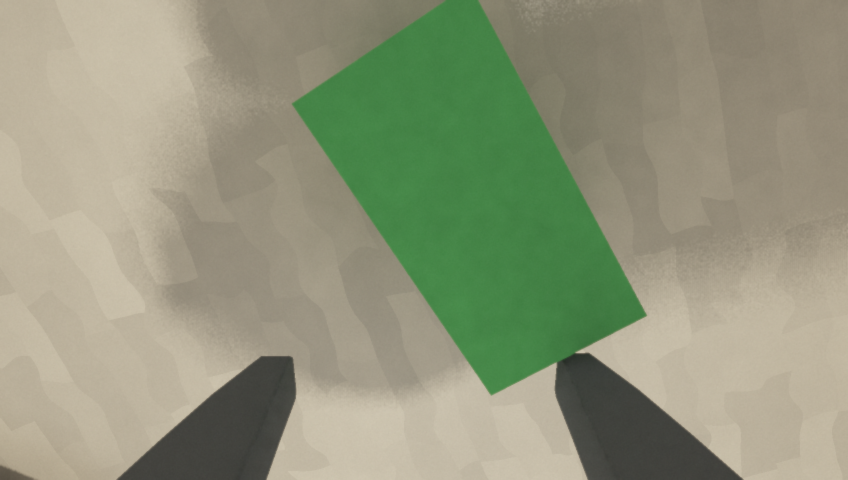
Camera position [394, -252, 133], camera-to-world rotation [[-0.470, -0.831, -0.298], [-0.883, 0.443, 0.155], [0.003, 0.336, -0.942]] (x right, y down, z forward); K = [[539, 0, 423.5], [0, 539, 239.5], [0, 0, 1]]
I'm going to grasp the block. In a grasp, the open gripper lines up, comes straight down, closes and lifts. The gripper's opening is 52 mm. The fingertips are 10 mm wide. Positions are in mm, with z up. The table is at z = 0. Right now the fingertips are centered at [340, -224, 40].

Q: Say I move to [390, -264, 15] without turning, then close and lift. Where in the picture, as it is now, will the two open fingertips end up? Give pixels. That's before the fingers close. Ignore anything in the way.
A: [354, 35] and [608, 32]

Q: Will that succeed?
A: No

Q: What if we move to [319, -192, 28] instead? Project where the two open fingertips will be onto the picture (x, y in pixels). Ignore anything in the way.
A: [244, 462] and [458, 460]

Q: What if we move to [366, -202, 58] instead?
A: [67, 370] and [392, 366]

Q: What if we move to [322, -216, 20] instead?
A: [324, 392] and [534, 390]

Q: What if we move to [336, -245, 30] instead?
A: [401, 318] and [644, 315]

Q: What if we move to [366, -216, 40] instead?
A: [181, 283] and [459, 280]

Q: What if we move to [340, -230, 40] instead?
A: [320, 362] and [583, 360]
